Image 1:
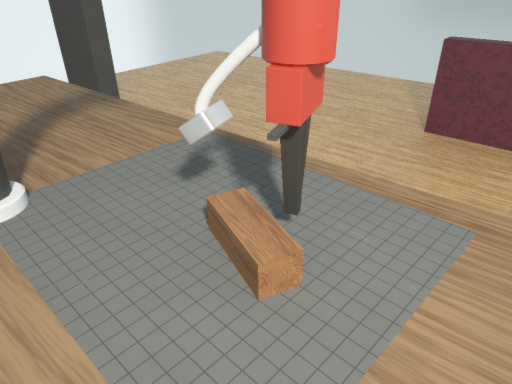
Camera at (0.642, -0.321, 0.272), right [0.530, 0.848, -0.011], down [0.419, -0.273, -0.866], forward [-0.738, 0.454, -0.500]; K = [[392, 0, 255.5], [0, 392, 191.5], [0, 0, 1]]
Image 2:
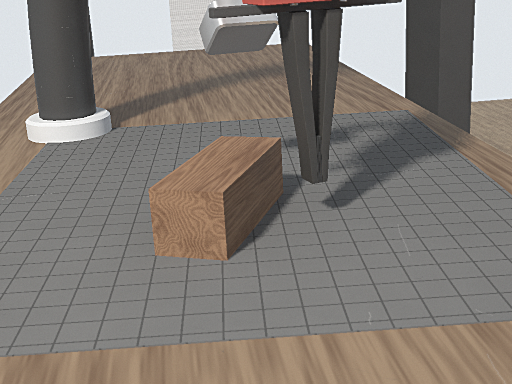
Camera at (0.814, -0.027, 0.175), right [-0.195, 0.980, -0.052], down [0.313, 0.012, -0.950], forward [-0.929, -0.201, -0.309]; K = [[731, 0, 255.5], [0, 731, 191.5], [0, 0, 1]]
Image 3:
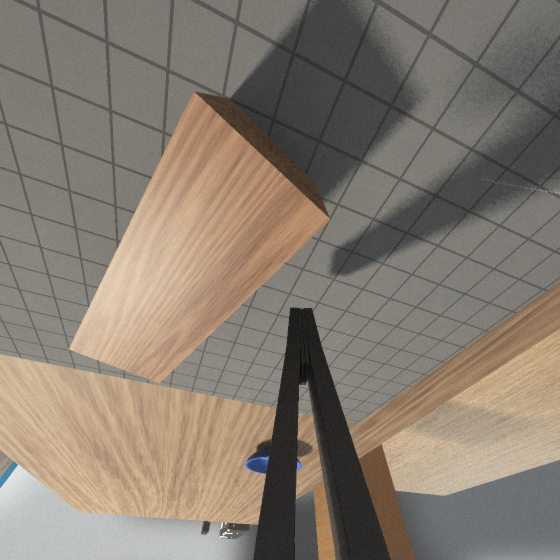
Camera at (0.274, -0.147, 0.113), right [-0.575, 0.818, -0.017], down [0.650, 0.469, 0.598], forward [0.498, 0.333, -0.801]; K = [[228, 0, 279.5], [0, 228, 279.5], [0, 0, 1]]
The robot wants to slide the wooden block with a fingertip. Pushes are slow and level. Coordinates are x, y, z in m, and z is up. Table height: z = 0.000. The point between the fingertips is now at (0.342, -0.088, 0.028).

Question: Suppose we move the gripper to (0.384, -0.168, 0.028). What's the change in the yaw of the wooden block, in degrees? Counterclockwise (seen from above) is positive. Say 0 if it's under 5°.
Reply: -34

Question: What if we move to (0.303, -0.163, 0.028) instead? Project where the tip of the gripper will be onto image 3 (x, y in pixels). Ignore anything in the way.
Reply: (197, 163)

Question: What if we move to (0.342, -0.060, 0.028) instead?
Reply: (339, 339)

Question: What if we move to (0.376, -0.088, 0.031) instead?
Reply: (265, 355)

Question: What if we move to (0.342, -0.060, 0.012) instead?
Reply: (333, 319)

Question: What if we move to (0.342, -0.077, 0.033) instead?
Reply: (316, 334)

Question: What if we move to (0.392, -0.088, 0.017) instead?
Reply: (253, 349)

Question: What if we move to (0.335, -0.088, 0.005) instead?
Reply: (305, 284)
